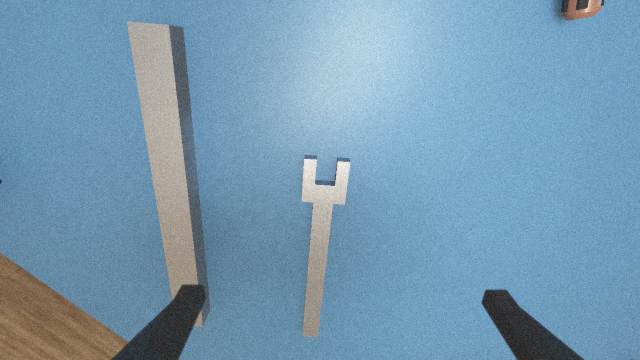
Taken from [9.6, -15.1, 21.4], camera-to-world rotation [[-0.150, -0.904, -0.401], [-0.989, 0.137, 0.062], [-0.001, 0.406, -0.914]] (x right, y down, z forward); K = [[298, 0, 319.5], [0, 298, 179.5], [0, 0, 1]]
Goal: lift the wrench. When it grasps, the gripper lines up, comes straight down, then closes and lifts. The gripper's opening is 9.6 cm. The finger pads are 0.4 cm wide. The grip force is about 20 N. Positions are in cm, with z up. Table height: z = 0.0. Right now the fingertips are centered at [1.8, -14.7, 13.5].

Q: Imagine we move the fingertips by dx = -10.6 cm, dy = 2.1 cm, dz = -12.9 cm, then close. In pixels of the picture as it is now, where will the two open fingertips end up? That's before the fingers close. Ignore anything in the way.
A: [269, 275] and [377, 277]

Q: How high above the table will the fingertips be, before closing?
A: 0.6 cm

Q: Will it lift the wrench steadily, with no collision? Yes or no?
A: Yes
